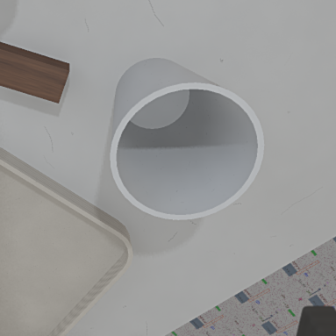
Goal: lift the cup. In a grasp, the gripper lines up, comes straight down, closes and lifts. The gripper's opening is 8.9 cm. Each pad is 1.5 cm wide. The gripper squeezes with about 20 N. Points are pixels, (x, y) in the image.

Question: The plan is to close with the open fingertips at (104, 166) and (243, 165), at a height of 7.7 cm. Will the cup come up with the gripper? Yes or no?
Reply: Yes
